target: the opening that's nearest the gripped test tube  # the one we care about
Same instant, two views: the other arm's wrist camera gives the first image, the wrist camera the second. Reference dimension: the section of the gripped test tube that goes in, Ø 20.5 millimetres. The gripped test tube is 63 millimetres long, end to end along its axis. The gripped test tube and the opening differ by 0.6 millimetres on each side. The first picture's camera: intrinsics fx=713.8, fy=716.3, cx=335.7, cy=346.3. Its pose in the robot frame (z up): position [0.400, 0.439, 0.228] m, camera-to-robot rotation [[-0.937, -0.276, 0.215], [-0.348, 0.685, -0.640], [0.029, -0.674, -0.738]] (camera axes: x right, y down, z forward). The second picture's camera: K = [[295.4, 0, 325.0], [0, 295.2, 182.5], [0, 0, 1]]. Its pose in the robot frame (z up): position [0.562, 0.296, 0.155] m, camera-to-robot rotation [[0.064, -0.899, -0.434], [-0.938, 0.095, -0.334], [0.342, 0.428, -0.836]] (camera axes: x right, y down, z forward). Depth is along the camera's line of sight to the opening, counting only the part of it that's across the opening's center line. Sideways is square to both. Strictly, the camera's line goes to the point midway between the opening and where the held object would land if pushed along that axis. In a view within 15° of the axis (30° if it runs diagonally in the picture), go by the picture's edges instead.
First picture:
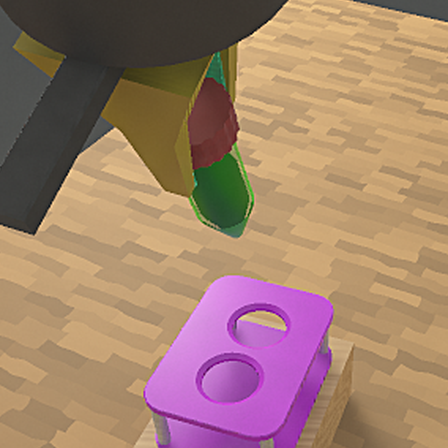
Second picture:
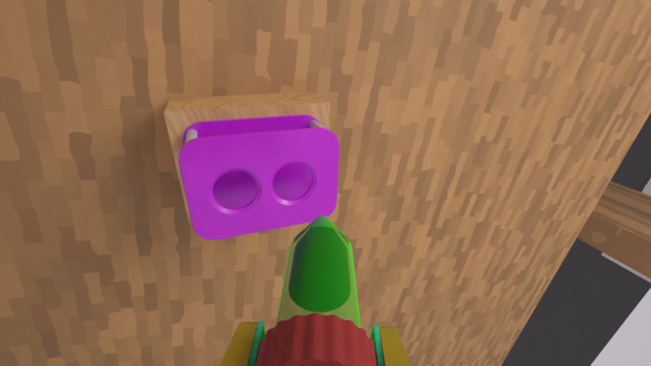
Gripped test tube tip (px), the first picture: (236, 232)
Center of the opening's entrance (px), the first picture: (259, 325)
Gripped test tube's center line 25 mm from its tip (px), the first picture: (219, 190)
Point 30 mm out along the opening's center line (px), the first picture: (255, 269)
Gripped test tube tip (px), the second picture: (322, 221)
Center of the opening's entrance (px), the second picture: (293, 183)
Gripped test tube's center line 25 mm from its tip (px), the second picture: (320, 266)
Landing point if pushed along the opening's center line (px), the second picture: (292, 173)
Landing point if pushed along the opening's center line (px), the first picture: (244, 322)

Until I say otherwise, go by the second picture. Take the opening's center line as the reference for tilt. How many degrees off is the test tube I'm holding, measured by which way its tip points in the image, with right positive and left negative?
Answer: 18°

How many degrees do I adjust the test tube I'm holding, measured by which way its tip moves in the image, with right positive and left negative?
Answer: -18°

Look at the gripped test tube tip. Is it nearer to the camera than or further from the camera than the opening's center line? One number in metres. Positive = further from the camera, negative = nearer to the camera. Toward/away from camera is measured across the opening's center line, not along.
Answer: -0.0057

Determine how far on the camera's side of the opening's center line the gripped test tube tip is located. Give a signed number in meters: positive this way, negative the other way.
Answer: 0.0057

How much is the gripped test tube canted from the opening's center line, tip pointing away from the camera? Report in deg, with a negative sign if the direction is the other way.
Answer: 10

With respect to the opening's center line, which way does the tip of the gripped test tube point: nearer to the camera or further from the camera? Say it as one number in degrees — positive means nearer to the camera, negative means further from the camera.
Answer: -10

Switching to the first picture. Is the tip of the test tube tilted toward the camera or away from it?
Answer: away

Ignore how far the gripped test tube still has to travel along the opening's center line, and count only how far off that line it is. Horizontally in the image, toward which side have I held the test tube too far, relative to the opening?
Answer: The left.
